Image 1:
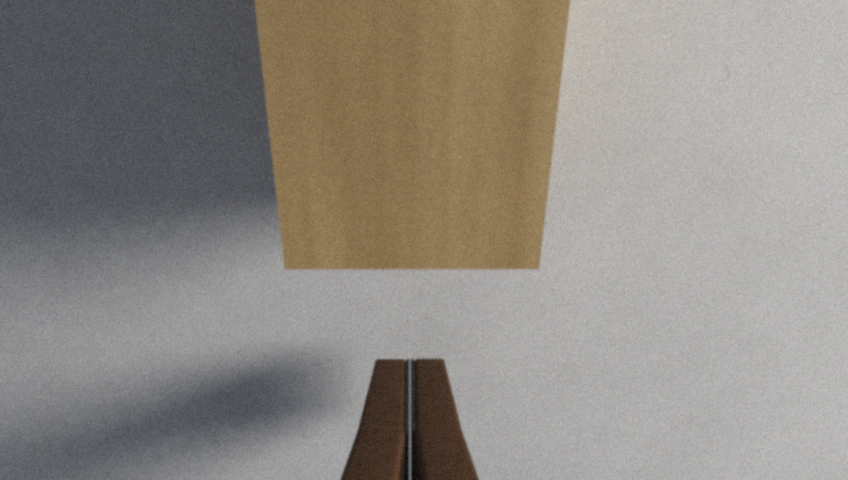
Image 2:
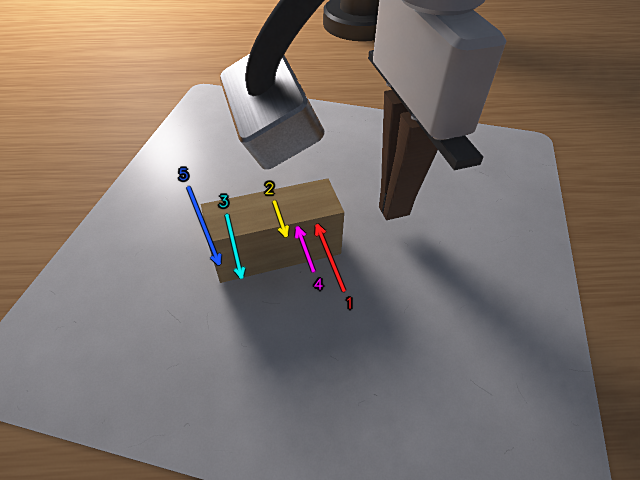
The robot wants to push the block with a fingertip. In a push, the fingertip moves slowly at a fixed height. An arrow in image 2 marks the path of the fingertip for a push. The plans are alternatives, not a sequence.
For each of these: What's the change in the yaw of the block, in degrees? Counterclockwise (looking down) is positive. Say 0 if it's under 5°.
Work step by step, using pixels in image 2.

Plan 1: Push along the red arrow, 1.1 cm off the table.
Center of mass: (274, 230)
Path: (343, 290) to (317, 225)
Looking along the push, its line passes 3.1 cm right of the center of mass.
Pushing on the right turns it counterclockwise.
Answer: 34

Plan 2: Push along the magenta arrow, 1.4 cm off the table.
Center of mass: (274, 230)
Path: (313, 270) to (297, 228)
Looking along the push, its line passes 1.7 cm right of the center of mass.
Pushing on the right turns it counterclockwise.
Answer: 33
